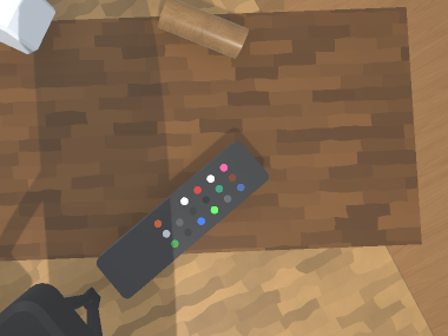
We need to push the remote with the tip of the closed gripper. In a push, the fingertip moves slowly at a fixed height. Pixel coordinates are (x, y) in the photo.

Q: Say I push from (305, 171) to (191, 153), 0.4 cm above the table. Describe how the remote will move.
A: It slides, and turns counterclockwise by about 25° (seen from above).
